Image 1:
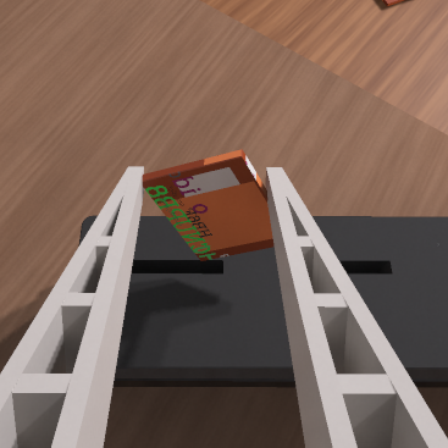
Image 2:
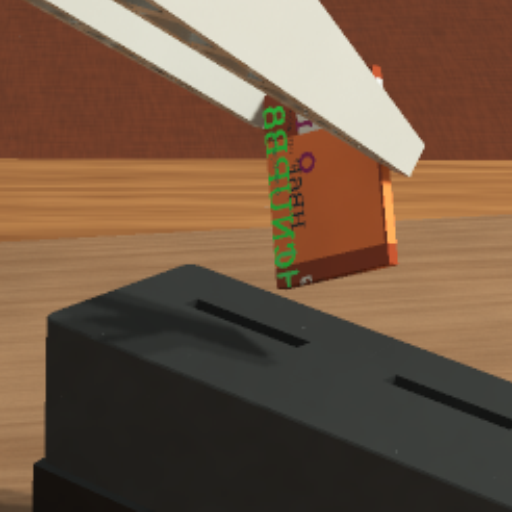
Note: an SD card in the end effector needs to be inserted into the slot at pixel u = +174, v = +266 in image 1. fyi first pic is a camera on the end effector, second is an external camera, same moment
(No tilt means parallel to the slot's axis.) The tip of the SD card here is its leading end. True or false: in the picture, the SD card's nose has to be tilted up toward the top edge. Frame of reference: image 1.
True
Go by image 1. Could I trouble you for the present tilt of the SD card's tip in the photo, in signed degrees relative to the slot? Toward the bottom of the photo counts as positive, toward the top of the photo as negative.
+17.4°
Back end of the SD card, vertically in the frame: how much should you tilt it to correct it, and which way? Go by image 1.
17.4°, down
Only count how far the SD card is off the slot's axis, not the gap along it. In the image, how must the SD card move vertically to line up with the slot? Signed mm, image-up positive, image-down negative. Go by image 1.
-1.0 mm
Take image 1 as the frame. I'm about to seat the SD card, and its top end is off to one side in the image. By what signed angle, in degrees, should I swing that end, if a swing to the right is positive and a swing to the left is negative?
24.7°
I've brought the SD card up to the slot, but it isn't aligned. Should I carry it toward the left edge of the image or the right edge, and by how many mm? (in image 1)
The left edge, 18.0 mm
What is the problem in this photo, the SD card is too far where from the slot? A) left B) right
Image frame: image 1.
B
